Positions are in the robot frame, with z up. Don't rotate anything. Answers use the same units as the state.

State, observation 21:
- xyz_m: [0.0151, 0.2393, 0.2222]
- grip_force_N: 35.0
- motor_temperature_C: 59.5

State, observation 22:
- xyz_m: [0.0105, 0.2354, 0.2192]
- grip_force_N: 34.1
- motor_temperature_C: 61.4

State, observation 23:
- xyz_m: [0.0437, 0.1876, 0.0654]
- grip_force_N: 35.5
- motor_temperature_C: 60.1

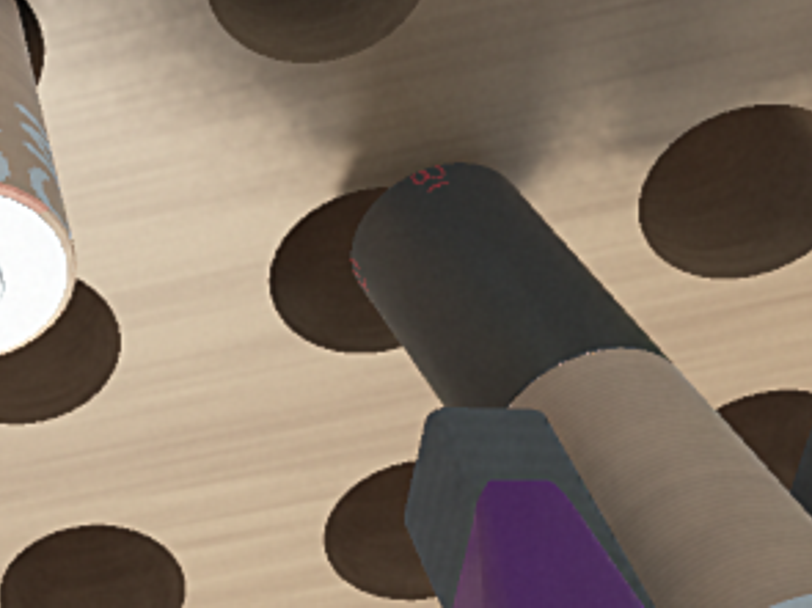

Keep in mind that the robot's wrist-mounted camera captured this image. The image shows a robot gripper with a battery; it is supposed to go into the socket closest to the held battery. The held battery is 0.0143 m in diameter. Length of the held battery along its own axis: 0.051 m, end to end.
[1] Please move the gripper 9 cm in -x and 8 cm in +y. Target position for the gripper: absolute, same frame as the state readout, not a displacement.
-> [-0.0463, 0.2676, 0.0654]

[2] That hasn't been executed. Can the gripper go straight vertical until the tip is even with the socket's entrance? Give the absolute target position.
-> [0.0437, 0.1876, 0.0624]
